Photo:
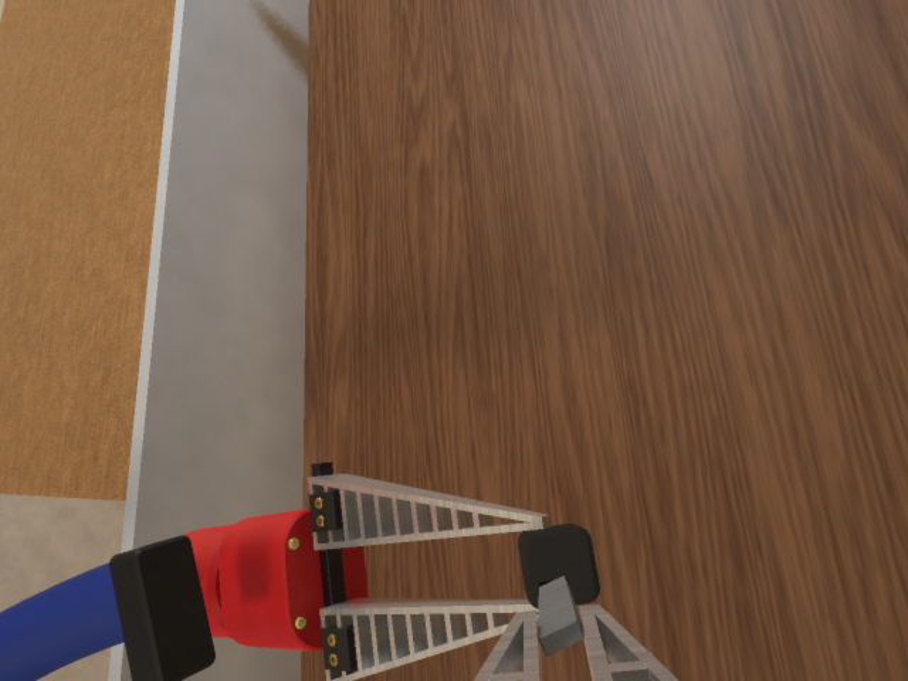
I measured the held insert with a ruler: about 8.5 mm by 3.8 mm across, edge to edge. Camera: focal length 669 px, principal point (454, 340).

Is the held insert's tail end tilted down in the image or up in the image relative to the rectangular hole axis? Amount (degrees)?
Up, 1 degree

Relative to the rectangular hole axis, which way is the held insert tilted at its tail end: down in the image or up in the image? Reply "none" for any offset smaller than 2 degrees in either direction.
none

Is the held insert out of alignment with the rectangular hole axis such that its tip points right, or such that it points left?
Right

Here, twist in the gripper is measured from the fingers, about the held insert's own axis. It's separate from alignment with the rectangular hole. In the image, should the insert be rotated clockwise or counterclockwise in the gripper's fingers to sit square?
clockwise

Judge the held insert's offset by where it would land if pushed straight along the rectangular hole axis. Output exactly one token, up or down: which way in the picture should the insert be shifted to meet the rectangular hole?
down

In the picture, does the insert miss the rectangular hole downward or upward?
It misses upward in the picture.

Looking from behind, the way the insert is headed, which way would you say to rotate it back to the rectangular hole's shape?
Clockwise.

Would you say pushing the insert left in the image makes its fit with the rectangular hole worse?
Yes

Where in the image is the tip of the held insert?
(554, 587)

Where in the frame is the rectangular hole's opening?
(555, 588)

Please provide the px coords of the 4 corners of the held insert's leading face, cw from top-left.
(539, 587), (564, 575), (569, 587), (544, 599)

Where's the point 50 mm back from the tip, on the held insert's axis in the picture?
(558, 614)

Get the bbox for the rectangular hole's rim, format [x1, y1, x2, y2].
[539, 578, 570, 598]

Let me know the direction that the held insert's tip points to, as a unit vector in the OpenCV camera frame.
[0.13, 0.23, 0.97]

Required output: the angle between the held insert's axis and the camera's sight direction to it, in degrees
7 degrees

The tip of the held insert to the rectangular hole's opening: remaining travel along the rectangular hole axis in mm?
Hard to tell from nearly end-on: roughly 0 to 25 mm. A side view would help.

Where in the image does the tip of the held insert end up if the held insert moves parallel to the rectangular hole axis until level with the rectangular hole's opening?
(547, 577)

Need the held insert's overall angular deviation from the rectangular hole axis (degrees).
5 degrees
